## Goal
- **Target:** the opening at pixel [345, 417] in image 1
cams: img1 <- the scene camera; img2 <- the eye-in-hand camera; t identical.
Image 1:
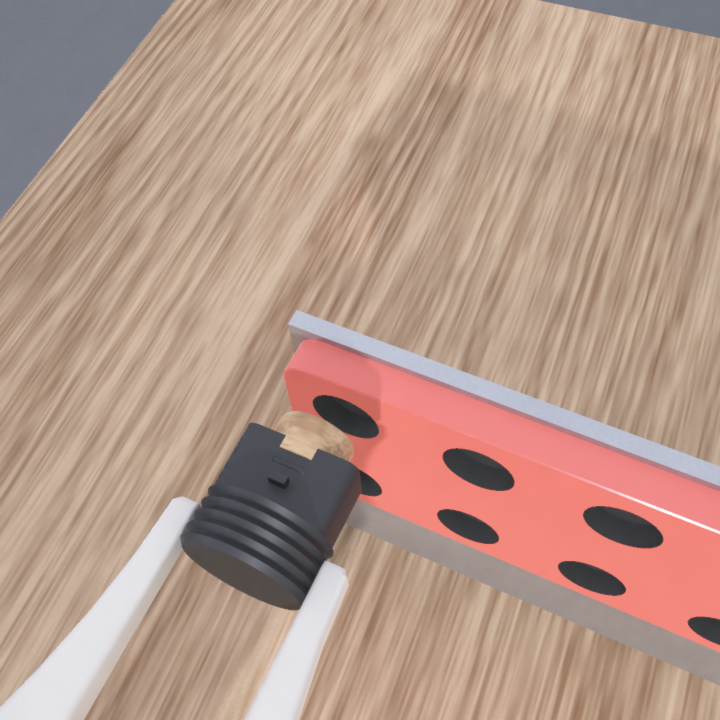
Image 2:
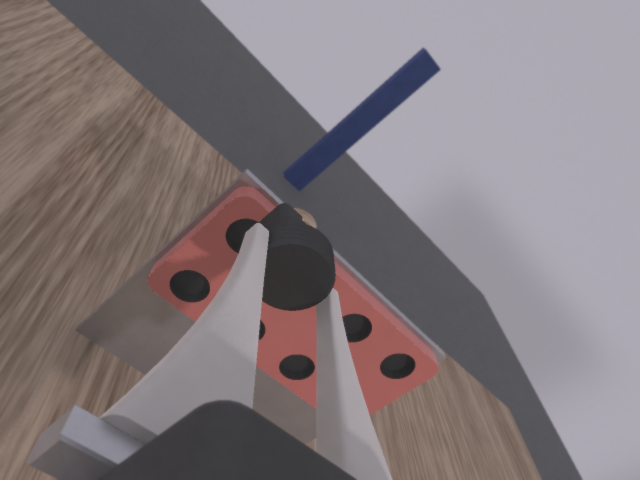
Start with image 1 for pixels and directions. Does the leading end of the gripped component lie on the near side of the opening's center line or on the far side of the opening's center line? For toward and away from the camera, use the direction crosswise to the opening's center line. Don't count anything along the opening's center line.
Near side
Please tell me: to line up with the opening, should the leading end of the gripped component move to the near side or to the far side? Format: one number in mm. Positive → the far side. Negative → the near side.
26.6
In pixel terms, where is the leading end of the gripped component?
(318, 433)
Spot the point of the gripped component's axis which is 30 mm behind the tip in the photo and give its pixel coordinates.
(255, 549)
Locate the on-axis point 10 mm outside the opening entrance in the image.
(328, 448)
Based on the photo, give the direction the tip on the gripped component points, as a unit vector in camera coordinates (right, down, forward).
[0.42, -0.78, 0.46]
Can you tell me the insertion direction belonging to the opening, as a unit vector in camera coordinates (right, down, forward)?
[0.42, -0.78, 0.46]
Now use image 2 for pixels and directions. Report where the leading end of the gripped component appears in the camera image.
(293, 227)
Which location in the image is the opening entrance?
(247, 237)
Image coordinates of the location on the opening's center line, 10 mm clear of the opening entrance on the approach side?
(244, 248)
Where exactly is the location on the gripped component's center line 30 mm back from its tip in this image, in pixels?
(292, 268)
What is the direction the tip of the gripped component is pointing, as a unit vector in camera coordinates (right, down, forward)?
[-0.02, -0.52, 0.85]
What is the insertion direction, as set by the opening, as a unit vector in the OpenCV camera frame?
[-0.02, -0.52, 0.85]
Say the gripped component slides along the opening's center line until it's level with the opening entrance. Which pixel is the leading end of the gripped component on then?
(294, 207)
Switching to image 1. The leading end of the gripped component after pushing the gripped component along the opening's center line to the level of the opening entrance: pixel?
(353, 370)
